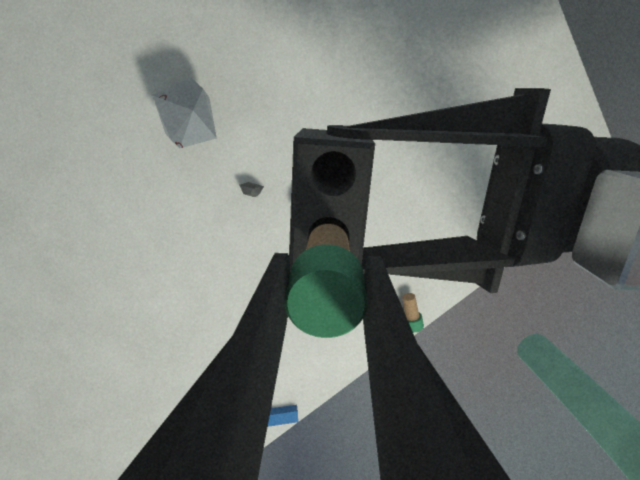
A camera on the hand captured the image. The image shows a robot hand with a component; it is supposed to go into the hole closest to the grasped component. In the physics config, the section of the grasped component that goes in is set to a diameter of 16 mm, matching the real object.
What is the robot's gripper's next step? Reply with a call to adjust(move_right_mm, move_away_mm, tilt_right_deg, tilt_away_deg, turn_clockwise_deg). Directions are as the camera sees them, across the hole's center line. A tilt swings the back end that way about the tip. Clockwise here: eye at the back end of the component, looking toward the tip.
adjust(0.0, 0.0, 0, 0, 0)
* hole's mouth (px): [328, 237]
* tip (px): [328, 242]
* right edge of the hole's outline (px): [349, 238]
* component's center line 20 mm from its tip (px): [327, 265]
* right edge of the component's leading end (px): [348, 243]
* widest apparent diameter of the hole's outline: 42 px
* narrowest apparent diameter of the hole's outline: 39 px
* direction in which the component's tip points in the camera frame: [0.02, -0.37, 0.93]
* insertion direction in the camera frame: [0.02, -0.36, 0.93]
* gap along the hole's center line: 6.2 mm
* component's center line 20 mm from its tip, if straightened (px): [327, 264]
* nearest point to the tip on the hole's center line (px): [328, 242]
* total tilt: 0 deg
